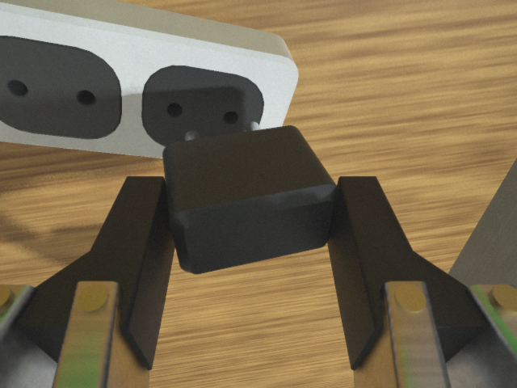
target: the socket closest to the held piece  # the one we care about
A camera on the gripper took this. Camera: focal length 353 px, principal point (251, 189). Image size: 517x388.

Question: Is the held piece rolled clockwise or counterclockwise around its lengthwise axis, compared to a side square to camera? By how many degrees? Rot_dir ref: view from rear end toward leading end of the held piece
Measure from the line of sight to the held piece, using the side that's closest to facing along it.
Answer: clockwise, 13.5°

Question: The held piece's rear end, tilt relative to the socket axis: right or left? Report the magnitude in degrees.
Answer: right, 7.3°

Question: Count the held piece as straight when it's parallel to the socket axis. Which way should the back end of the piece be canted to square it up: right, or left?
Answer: It should be canted left.

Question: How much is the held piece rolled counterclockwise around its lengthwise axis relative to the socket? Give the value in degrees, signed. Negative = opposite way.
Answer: 13.7

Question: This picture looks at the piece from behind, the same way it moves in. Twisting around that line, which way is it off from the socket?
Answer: Counterclockwise.

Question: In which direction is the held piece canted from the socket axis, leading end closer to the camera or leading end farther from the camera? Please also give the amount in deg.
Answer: farther, 3.9°

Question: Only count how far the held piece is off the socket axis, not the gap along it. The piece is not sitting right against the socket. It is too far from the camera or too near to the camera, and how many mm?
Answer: Too near to the camera, by 1 mm.

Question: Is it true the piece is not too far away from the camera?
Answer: Yes
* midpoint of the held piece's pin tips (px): (222, 131)
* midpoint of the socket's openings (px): (203, 114)
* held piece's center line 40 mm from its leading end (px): (255, 220)
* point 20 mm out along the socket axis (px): (205, 151)
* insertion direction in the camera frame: [-0.12, -0.70, 0.71]
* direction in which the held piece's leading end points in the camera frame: [-0.25, -0.63, 0.73]

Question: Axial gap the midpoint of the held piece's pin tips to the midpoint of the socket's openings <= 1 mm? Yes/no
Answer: no
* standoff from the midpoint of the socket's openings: 13 mm
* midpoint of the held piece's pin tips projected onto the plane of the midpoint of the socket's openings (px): (220, 109)
